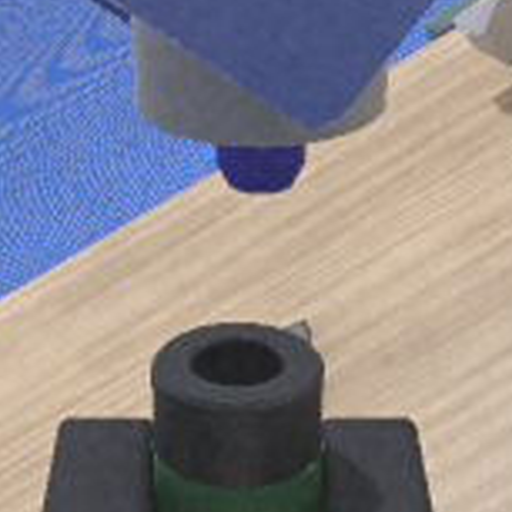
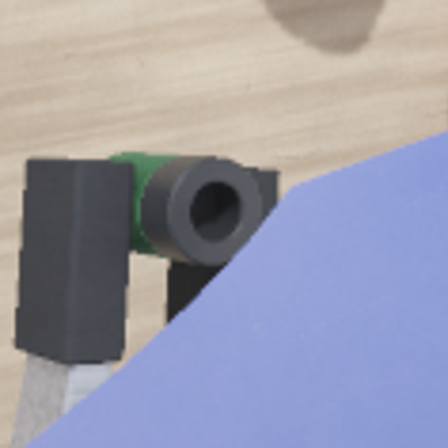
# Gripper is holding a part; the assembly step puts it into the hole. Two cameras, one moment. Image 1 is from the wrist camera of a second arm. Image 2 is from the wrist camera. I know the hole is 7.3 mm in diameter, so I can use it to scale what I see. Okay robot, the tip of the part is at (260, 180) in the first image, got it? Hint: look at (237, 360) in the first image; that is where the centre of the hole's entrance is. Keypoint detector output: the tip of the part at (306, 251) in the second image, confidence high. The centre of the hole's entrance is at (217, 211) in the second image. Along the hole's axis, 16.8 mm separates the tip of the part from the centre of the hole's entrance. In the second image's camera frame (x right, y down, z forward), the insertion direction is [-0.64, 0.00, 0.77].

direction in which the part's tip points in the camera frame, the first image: [0.01, 0.90, 0.44]
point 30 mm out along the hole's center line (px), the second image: (368, 230)
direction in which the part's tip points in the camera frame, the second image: [-0.63, -0.01, 0.77]
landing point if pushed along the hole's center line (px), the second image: (227, 240)
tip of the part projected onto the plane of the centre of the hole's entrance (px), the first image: (259, 383)
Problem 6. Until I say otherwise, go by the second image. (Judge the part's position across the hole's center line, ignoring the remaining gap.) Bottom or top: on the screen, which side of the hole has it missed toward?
bottom
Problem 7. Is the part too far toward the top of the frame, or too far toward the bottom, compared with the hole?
Too far toward the bottom
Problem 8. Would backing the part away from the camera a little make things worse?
Yes
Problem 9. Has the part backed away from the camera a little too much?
Yes
